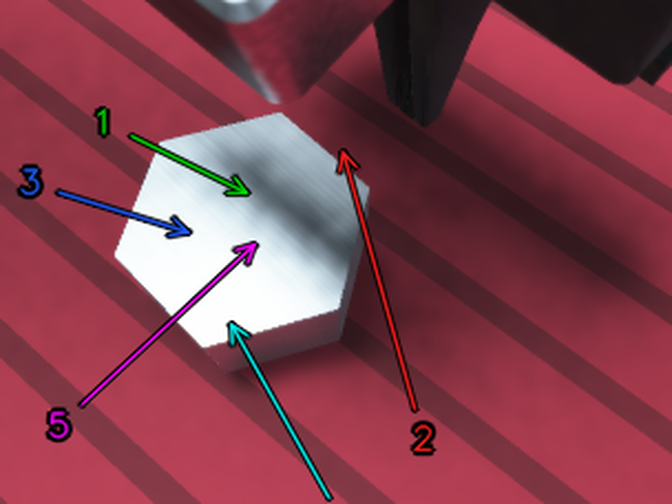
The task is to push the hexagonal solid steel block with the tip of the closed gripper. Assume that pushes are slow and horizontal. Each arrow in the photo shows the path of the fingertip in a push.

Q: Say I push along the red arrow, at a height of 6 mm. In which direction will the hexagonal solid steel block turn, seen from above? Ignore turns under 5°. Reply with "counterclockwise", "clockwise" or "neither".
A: counterclockwise
